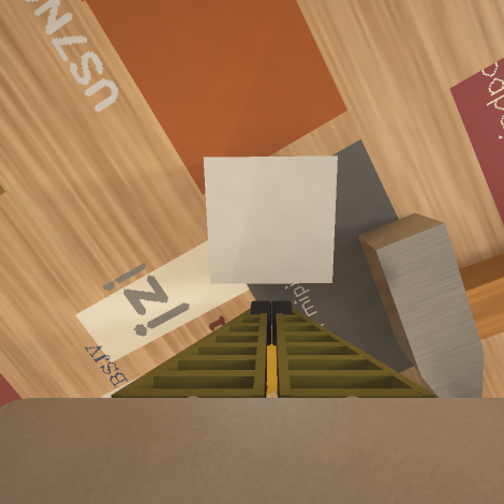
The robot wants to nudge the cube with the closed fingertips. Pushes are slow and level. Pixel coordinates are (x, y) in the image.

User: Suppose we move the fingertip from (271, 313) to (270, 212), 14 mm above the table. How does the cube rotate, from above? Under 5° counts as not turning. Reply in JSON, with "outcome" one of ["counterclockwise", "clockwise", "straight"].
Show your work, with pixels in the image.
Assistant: In the image, it goes mostly up.
The center of mass is at (270, 214).
The push's line passes through the center of mass.
Pushing up, through the center of mass, slides it with almost no turn.
Answer: {"outcome": "straight"}
